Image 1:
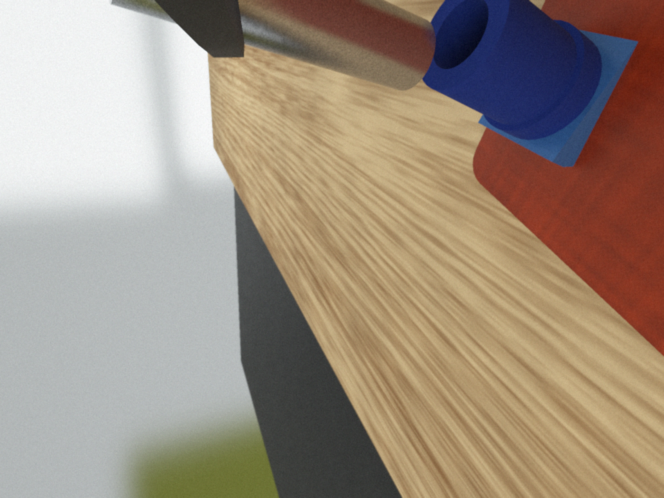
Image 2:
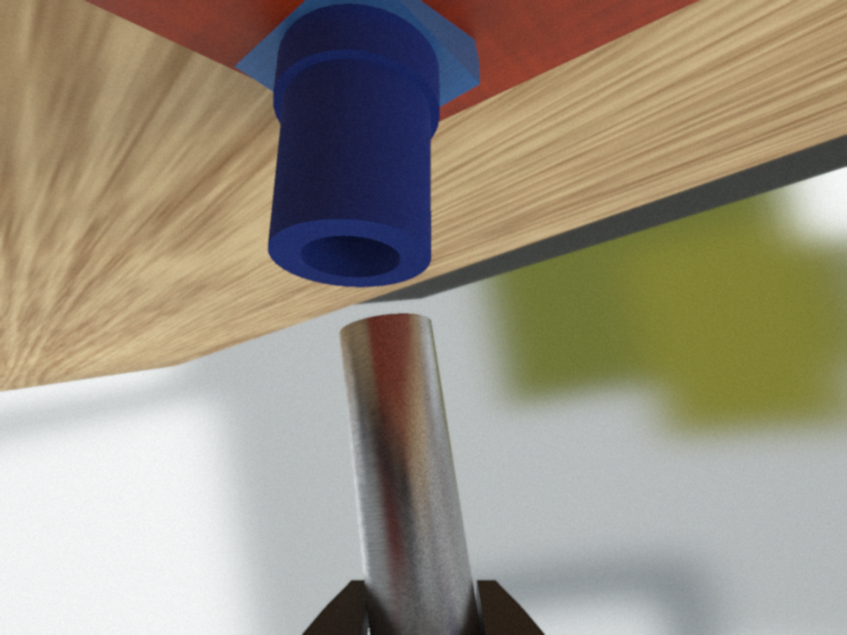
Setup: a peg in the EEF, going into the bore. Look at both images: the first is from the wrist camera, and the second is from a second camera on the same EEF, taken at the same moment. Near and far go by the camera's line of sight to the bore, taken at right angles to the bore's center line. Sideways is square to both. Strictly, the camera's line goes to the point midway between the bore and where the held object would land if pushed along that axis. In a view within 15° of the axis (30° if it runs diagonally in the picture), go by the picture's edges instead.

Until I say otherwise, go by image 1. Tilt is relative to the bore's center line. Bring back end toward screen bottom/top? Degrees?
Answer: Toward screen top, 5°
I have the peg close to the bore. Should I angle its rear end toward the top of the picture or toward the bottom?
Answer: Top
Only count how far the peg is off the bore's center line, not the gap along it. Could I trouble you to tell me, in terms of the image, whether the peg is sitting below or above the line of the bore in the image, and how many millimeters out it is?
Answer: Below, 10.6 mm
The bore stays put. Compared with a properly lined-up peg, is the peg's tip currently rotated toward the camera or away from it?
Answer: The tip is rotated 7° away from the camera.
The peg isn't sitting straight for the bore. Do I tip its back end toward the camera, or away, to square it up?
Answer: Away
